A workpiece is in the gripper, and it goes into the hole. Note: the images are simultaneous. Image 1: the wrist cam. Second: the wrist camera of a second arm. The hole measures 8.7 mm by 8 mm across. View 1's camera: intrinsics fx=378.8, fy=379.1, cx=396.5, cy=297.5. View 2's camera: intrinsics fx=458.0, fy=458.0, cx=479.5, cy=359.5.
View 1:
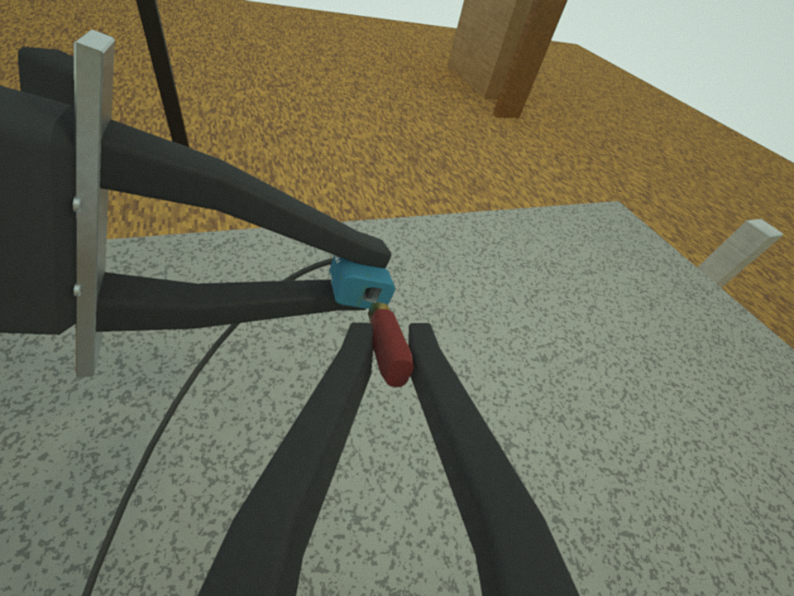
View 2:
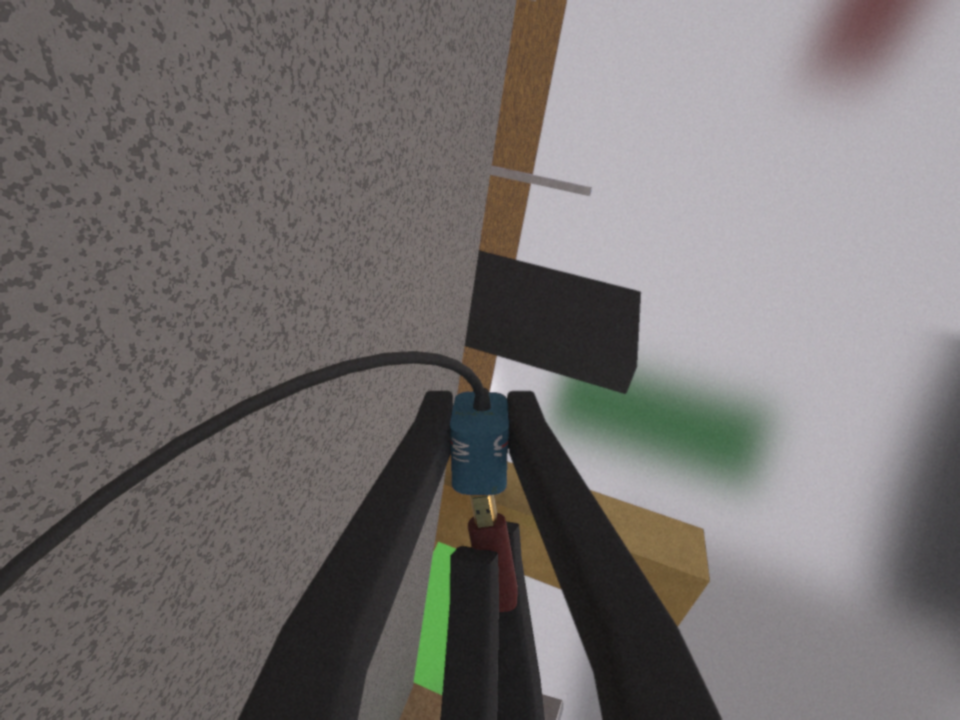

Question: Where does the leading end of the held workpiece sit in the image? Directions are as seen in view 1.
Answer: [376, 309]
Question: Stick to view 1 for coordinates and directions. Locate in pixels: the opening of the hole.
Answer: [371, 294]
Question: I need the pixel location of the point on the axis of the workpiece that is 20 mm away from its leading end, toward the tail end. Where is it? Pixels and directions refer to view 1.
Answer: [384, 332]
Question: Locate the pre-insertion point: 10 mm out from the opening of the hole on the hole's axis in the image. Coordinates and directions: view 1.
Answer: [376, 307]
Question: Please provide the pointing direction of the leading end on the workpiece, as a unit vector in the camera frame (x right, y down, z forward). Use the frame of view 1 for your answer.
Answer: [-0.21, -0.44, 0.87]
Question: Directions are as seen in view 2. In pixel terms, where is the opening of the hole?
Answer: [481, 465]
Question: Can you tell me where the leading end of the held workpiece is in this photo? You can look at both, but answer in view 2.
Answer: [480, 491]
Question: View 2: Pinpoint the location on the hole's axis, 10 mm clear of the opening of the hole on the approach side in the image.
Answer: [481, 489]
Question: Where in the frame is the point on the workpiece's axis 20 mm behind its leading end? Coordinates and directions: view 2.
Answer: [489, 540]
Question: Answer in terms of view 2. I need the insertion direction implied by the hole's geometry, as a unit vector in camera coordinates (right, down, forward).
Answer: [0.00, -0.93, -0.38]
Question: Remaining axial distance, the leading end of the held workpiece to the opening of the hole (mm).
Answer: 11.2 mm
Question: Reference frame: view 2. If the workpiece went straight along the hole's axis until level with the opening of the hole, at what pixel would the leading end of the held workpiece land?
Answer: [480, 465]
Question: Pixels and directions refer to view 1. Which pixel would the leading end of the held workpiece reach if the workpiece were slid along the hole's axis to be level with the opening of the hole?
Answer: [371, 295]
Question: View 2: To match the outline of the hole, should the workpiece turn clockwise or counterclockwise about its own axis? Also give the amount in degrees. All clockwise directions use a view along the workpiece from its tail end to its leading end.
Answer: 0°
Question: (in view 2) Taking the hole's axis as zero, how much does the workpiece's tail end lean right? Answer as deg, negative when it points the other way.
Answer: +10
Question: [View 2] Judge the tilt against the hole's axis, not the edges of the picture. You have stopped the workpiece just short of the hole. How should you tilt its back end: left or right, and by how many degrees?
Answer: Left, 10°
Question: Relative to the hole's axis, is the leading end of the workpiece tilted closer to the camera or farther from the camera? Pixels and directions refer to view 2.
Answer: farther
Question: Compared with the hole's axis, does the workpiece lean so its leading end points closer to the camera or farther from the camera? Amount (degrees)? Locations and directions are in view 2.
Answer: 8° farther
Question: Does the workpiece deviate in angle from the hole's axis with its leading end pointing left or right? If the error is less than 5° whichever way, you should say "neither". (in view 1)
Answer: neither
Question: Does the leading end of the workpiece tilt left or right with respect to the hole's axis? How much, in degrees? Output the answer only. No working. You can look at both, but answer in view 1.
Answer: 0°
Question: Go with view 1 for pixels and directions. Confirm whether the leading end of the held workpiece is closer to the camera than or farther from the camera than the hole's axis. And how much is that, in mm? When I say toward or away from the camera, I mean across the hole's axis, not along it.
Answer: 0.3 mm farther
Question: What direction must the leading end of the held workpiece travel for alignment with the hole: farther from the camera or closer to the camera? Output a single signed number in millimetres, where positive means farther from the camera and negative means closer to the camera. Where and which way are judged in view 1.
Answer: -0.3
